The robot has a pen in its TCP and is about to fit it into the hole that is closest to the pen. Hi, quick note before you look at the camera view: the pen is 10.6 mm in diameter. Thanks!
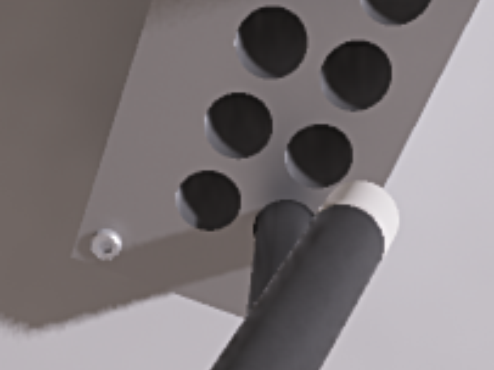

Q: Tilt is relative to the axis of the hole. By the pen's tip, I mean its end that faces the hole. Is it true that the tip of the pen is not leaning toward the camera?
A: Yes
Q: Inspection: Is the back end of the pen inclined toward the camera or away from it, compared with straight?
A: The back end is inclined 4.6° toward the camera.
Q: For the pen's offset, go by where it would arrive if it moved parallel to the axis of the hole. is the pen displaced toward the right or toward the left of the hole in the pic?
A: toward the right
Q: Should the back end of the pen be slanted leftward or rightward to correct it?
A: It should be slanted rightward.
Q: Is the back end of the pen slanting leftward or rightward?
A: It slants leftward.
